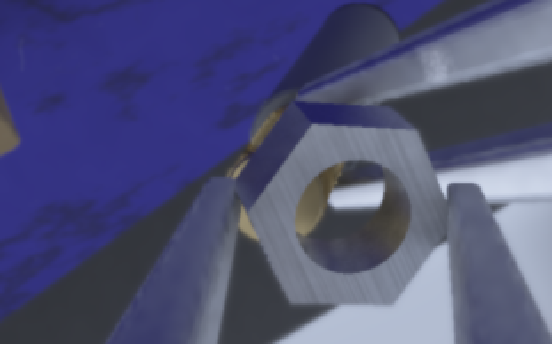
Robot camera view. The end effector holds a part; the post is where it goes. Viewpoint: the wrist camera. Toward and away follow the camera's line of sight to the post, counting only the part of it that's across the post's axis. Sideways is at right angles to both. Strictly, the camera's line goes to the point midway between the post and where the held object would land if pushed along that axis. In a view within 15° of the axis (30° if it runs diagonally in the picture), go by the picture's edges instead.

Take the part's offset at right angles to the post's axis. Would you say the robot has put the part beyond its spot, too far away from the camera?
No

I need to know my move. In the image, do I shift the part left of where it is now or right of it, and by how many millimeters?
Left of it, 7 mm

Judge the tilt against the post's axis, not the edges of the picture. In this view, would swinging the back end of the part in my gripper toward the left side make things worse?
No
